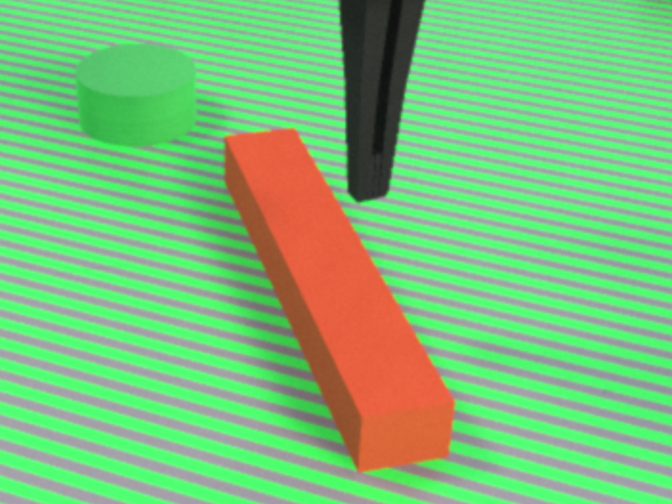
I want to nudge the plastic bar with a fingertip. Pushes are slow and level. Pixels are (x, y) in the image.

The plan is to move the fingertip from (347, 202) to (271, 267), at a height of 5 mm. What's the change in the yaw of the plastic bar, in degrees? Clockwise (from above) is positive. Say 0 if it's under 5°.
-22
